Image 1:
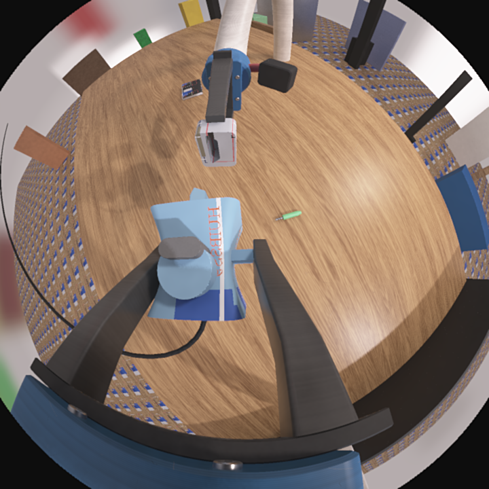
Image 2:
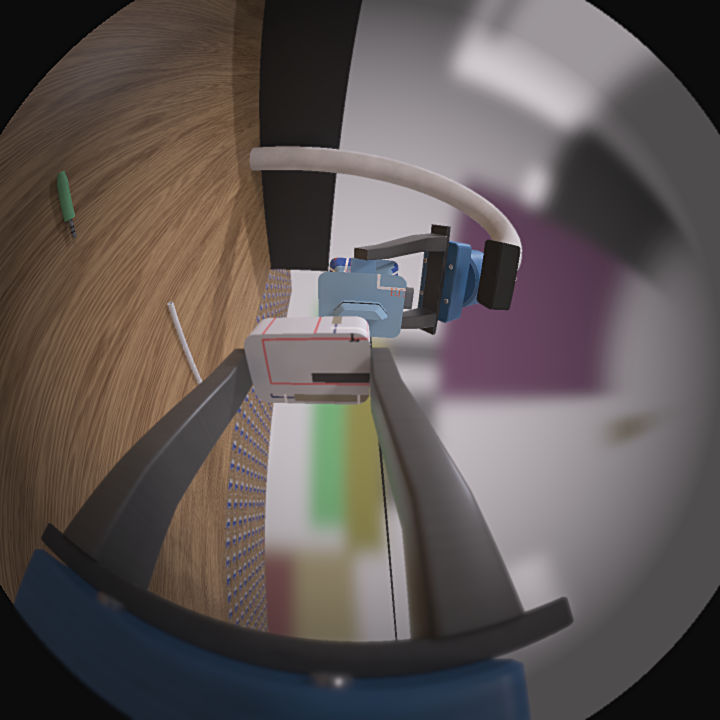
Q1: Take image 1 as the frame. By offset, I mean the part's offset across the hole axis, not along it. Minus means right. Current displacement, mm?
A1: 3.8 mm
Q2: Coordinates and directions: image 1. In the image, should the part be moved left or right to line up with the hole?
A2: Right
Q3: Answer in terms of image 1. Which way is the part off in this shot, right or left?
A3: It's off to the left.
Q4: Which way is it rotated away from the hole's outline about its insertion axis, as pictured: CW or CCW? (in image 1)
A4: CCW
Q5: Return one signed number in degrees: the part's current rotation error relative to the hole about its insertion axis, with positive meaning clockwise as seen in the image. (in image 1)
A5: -3
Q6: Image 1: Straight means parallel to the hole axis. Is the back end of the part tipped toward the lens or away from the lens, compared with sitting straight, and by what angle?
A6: Toward the lens, 3°
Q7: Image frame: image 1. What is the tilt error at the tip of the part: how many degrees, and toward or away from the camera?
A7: 3° away from the camera
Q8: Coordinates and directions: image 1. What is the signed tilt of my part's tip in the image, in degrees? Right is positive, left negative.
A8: -2°
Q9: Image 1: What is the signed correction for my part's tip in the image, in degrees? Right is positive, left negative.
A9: 2°
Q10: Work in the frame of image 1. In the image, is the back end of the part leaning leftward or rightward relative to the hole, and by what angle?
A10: Rightward, 2°
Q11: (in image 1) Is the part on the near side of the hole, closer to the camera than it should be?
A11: Yes
